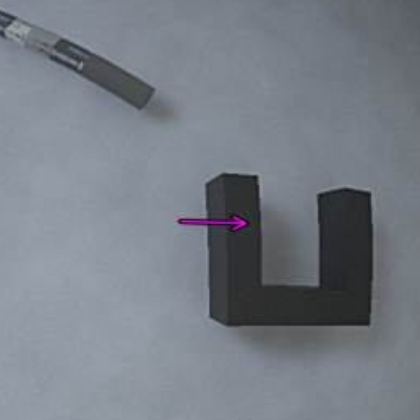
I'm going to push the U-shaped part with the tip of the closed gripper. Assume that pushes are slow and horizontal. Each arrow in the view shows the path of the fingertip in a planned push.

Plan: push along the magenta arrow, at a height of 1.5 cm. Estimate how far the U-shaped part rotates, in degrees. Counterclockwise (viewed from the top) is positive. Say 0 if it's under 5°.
-12
